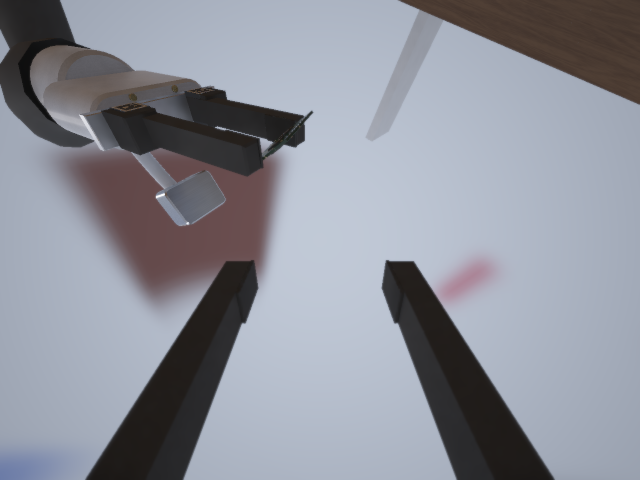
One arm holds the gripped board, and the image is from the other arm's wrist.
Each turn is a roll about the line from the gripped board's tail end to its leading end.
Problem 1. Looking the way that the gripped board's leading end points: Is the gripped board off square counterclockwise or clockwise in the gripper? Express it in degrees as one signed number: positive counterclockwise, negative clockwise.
-11
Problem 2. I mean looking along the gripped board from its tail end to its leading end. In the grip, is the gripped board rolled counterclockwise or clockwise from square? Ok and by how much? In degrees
Clockwise, 11°
